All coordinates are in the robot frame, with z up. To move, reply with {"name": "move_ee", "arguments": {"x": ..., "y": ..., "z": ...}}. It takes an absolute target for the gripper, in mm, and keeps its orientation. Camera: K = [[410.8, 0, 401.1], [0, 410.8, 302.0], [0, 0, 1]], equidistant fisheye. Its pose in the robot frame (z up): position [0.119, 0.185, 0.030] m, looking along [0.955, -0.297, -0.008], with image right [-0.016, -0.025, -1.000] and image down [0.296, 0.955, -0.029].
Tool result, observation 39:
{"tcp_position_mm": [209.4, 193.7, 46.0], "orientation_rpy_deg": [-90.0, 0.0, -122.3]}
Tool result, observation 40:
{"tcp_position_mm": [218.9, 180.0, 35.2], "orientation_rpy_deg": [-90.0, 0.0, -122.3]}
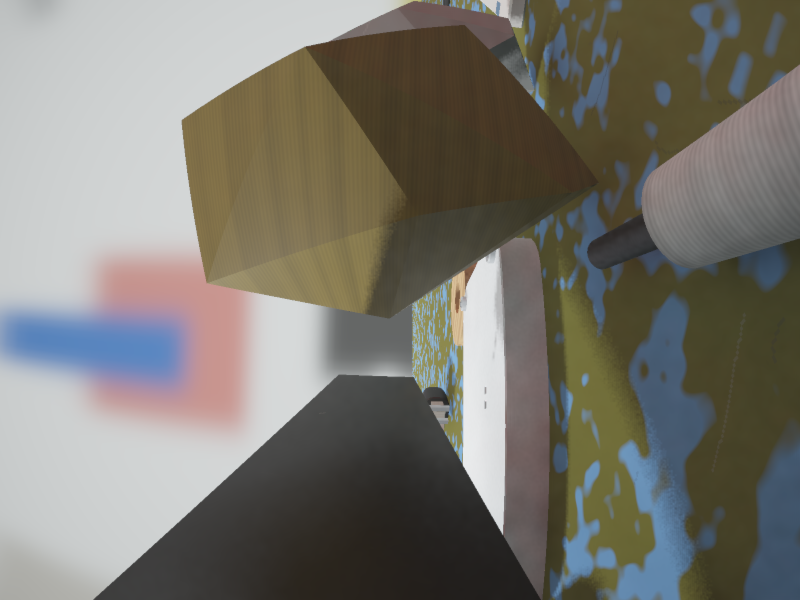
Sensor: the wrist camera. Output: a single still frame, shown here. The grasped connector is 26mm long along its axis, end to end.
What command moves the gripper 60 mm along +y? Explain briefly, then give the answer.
Now at [218.9, 180.0, 35.2]
Move by [0.0, 60.0, 0.0]
x: 218.9 + 0.0 = 218.9
y: 180.0 + 60.0 = 240.0
z: 35.2 + 0.0 = 35.2
Answer: {"name": "move_ee", "arguments": {"x": 218.9, "y": 240.0, "z": 35.2}}

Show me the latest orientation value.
[-90.0, 0.0, -122.3]

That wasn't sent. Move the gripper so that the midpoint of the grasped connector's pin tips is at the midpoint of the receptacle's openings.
{"name": "move_ee", "arguments": {"x": 219.4, "y": 175.8, "z": 26.3}}

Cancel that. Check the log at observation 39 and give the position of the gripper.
[209.4, 193.7, 46.0]
